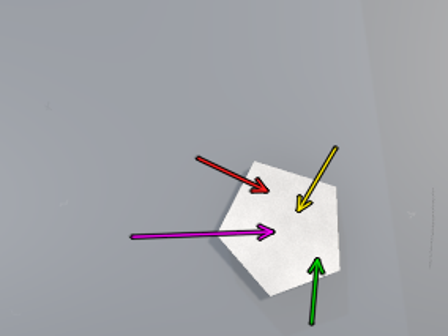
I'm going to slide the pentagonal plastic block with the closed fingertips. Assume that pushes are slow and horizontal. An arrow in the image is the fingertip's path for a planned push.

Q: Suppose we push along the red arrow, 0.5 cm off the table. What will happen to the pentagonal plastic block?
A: It slides, and turns clockwise by about 20° (seen from above).
